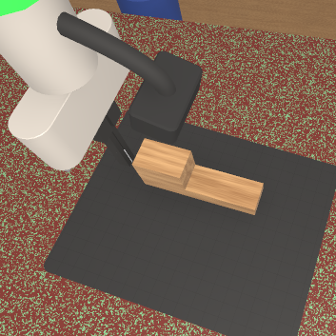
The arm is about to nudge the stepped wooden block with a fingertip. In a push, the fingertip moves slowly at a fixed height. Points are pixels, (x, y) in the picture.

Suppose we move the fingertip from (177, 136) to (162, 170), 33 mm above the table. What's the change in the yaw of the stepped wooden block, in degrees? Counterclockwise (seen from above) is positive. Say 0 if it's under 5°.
23
